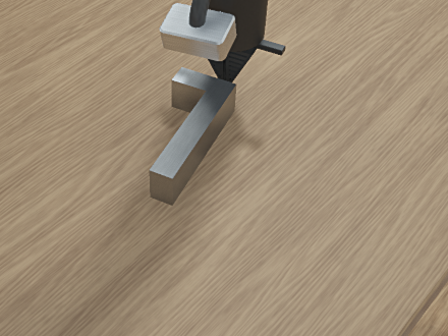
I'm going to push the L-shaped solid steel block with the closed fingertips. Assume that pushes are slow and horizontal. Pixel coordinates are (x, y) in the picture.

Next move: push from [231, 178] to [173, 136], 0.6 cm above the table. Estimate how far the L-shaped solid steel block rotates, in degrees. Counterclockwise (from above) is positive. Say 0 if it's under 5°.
-34
